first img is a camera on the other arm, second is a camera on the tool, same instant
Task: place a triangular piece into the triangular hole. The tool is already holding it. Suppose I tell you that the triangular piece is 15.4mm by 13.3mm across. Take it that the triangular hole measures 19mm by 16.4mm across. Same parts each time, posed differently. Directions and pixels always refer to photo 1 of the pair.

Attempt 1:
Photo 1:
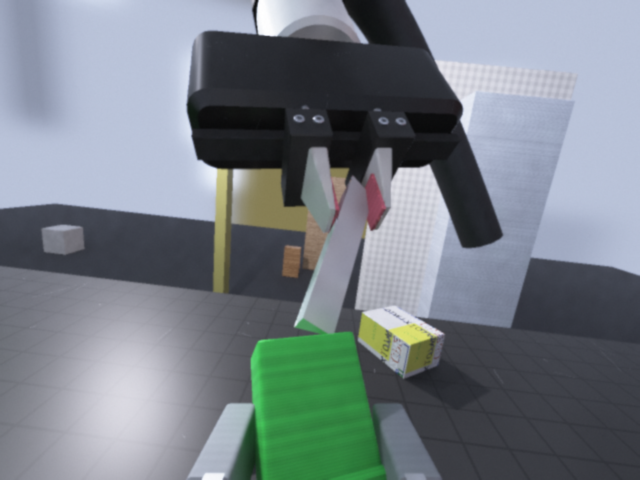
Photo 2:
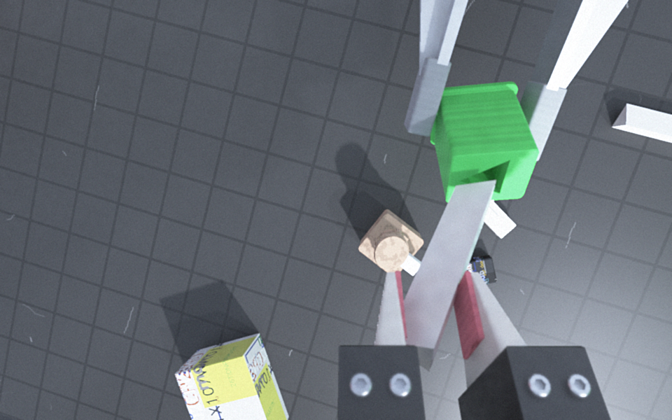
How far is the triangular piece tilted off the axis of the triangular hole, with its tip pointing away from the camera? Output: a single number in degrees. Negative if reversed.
-2

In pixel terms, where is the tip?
(309, 327)

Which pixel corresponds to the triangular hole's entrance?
(298, 346)

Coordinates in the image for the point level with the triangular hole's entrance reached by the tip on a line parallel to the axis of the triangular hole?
(312, 344)

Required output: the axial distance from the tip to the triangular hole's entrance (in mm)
5.9

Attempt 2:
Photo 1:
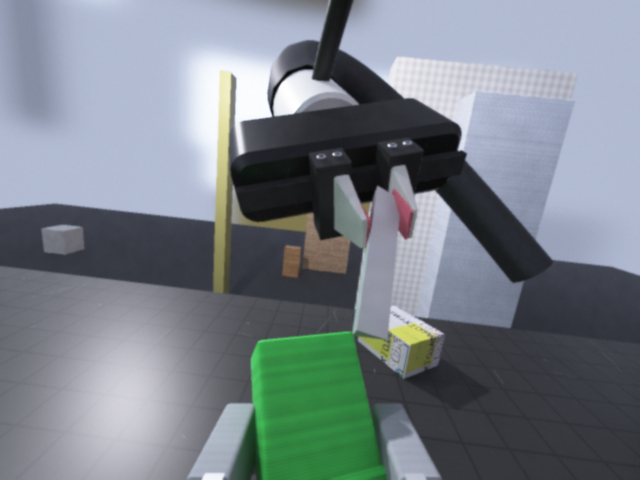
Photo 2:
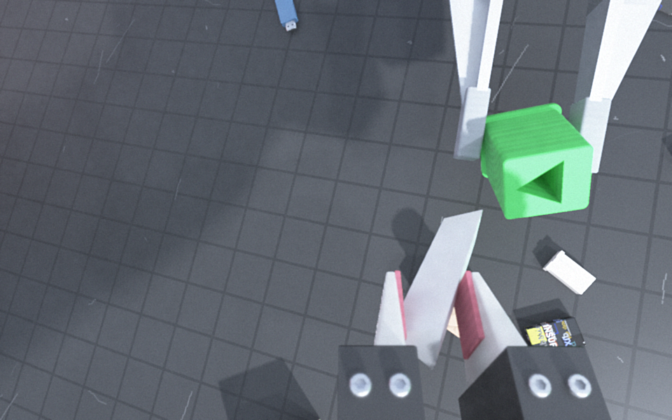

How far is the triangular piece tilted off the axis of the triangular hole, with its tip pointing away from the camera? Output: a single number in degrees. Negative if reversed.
3

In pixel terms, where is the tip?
(365, 335)

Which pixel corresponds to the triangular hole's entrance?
(298, 346)

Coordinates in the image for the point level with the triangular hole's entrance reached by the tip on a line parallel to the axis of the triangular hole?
(367, 343)

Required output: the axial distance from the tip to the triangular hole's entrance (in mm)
3.3
